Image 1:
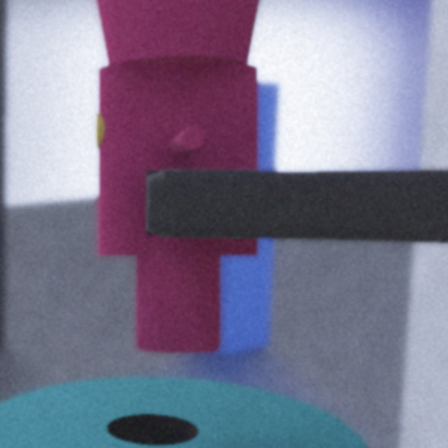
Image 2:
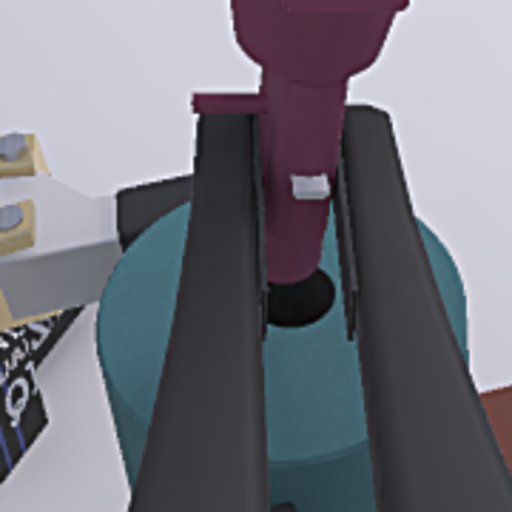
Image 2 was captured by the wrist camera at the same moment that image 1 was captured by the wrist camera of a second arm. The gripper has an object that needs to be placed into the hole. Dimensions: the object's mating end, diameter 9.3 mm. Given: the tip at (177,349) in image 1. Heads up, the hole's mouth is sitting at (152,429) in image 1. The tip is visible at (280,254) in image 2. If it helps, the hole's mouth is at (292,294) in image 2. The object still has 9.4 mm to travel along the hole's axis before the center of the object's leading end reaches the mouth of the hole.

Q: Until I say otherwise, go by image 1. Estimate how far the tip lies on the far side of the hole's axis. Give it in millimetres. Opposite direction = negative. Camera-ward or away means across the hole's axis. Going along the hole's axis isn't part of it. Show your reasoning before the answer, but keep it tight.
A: Image 1: tip at (177,349), hole at (152,429)
Image 2: tip at (280,254), hole at (292,294)
Let g be the gap along the axis, d the offset away from image 1's camera, and s the offset to the right in image 1
s ≈ 2.6 mm
In image 1 it looks 8.7 mm out along the axis: 0.94 g + 0.34 d = 8.7
In image 2 it looks -0.8 mm across the axis (right is positive): 0.99 d - 0.1 s = -0.8
Solving: g = 9.5 mm, d = -0.5 mm
So: -0.5
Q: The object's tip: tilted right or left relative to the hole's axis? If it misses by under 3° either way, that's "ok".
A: ok
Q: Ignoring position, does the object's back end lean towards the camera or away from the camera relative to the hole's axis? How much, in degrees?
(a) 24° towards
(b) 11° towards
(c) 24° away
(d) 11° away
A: d
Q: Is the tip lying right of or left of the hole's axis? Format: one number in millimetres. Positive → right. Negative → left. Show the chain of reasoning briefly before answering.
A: Tip at (177,349), hole at (152,429)
Gap along the axis ≈ 9.4 mm
Pushed straight in, it lands at (175,431)
Its miss has a component of 23.5 px right
Scale that way ≈ 9.04 px/mm
Offset = 23.5 / 9.04 = 2.6 mm
So: +2.6
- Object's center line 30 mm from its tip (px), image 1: (177,77)
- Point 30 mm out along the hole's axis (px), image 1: (158,161)
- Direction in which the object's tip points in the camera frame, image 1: [0.00, 1.00, -0.02]
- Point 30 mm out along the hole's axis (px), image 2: (266,99)
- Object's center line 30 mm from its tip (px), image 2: (307,42)
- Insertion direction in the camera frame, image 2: [0.13, 0.84, 0.52]
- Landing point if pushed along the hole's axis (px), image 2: (288,311)
